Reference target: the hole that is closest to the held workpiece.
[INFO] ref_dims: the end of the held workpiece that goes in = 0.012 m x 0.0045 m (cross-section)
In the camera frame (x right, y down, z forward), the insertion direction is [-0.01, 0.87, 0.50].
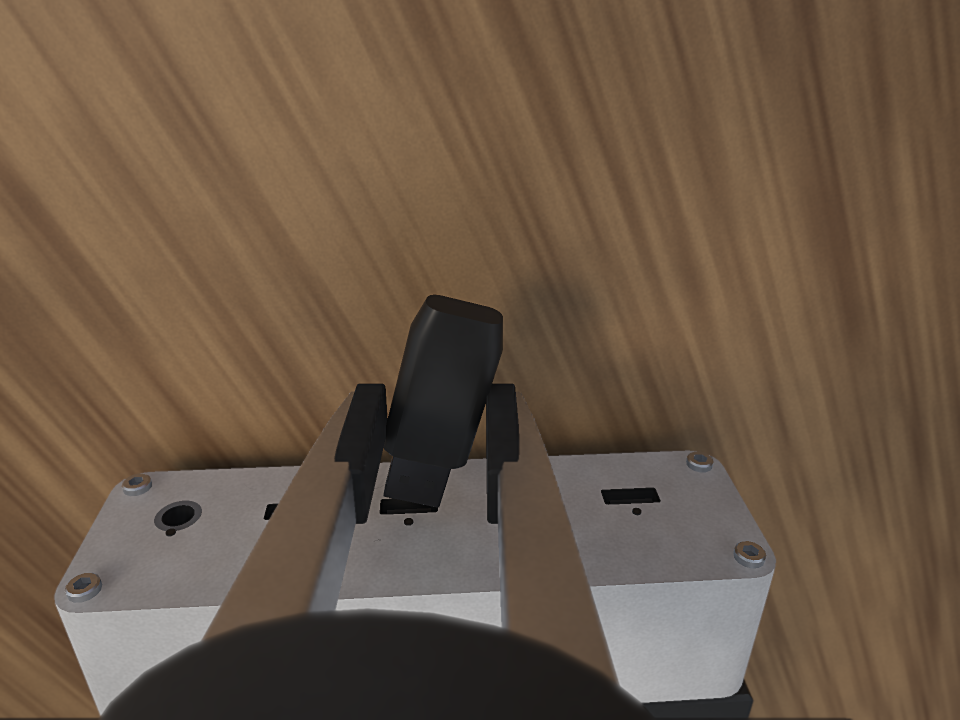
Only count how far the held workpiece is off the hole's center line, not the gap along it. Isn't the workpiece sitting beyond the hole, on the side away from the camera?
No
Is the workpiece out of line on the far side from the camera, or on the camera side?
On the camera side, 4 mm.
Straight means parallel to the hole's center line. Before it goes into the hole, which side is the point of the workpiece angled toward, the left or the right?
It's angled toward the left.
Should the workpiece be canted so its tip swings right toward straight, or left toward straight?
Right
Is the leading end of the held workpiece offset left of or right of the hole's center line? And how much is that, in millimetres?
right, 1 mm
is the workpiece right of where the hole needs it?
yes
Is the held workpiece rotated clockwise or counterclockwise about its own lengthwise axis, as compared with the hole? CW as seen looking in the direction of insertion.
clockwise
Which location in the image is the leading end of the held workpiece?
(411, 496)
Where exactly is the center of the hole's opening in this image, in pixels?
(408, 505)
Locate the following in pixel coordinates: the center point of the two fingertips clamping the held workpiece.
(436, 406)
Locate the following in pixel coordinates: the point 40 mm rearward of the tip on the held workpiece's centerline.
(458, 332)
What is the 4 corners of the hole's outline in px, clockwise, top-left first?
(380, 499), (437, 496), (438, 512), (379, 514)
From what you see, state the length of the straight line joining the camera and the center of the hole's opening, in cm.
16.4 cm
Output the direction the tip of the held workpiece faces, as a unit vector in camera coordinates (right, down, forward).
[-0.26, 0.84, 0.47]
